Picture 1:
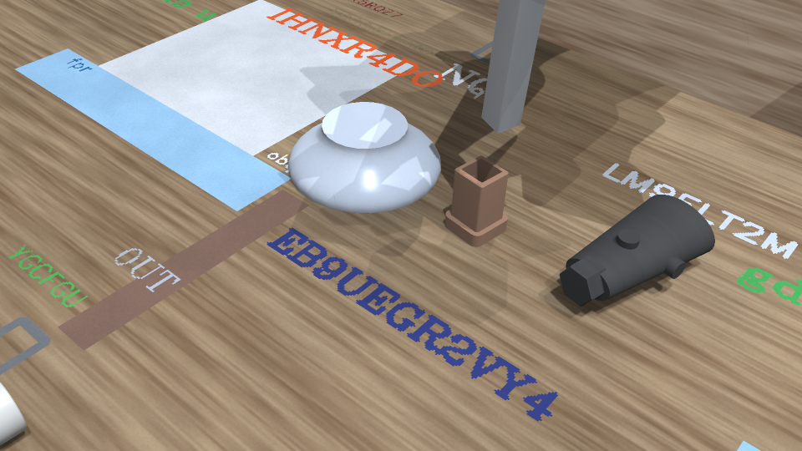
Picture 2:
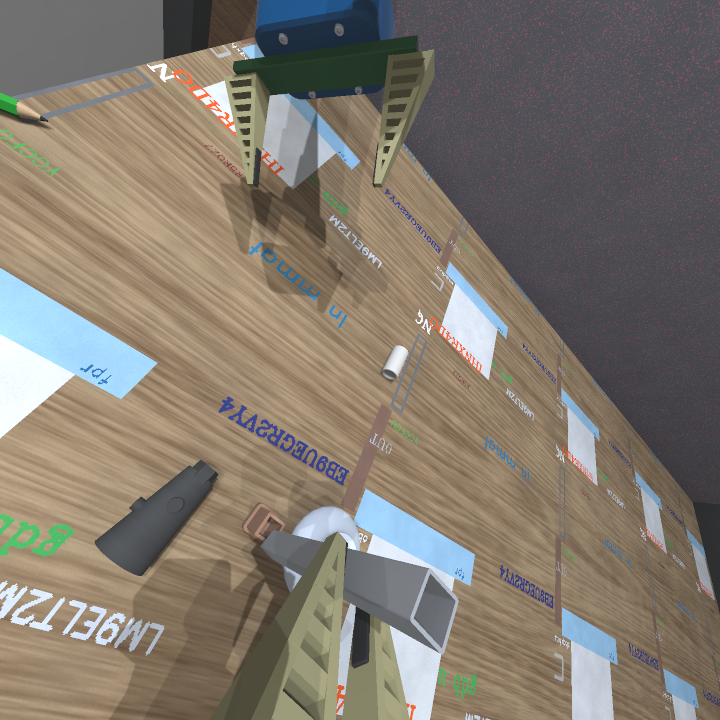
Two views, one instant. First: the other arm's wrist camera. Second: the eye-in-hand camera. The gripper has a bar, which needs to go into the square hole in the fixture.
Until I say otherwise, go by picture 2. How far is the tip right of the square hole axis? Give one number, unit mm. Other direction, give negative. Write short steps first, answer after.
Tip at [273, 544], square hole at [270, 529]
Gap along the axis ≈ 20.3 mm
Pushed straight in, it lands at [263, 535]
Its miss has a component of 7.4 px left
Scale that way ≈ 1.67 px/mm
Offset = 7.4 / 1.67 = 4.4 mm
Answer: -4.4

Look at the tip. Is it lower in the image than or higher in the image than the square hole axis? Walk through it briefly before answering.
Tip at [273, 544], square hole at [270, 529]
Gap along the axis ≈ 20.3 mm
Pushed straight in, it lands at [263, 535]
Its miss has a component of 4.6 px down in the image
Scale that way ≈ 1.88 px/mm
Offset = 4.6 / 1.88 = 2.4 mm
Answer: Lower

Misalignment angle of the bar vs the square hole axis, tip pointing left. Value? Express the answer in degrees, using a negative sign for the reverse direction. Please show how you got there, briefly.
Tip at [273, 544]
50 mm back along its center line: [305, 557]
If it were straight, that would be at [311, 578]
The difference has a component of 5.7 px left
At about 2.36 px/mm, that's 5.7 / 2.36 = 2.4 mm
Its back end leans asin(2.4 / 50) = 3° that way, so its tip points right
Answer: -3

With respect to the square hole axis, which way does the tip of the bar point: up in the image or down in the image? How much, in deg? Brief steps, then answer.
Tip at [273, 544]
50 mm back along its center line: [305, 557]
If it were straight, that would be at [311, 578]
The difference has a component of 21.8 px up in the image
At about 2.92 px/mm, that's 21.8 / 2.92 = 7.5 mm
Its back end leans asin(7.5 / 50) = 9° that way, so its tip points down in the image
Answer: Down, 9°

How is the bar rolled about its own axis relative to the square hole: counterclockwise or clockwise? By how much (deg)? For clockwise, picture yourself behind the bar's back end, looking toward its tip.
Clockwise, 9°

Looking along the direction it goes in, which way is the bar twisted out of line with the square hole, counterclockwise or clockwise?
It's twisted 9° clockwise out of line.

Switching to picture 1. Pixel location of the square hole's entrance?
[481, 170]

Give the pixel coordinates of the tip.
[500, 120]

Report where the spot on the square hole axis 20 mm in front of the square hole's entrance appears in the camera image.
[487, 123]

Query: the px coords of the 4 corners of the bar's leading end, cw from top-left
[480, 116], [503, 107], [521, 124], [497, 133]

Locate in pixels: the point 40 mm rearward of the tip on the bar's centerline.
[518, 21]

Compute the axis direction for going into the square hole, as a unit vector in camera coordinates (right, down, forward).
[-0.03, 0.77, 0.64]

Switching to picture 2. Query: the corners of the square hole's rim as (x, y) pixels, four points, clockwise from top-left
[270, 516], [282, 525], [271, 542], [258, 533]

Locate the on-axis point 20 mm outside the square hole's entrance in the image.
[281, 537]

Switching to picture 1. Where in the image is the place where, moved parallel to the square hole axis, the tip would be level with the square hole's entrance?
[494, 168]
